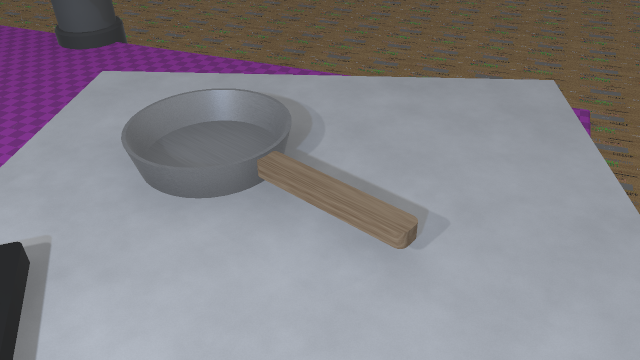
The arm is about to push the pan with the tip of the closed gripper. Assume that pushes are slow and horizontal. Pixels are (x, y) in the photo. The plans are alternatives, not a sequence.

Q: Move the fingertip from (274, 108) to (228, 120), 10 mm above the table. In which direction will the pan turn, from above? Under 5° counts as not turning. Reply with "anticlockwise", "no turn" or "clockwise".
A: anticlockwise

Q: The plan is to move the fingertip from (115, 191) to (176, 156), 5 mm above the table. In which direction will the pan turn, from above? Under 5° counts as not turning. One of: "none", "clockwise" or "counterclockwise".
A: clockwise

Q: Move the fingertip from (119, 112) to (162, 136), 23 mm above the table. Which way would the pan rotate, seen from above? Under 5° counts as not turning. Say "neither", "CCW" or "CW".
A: CCW
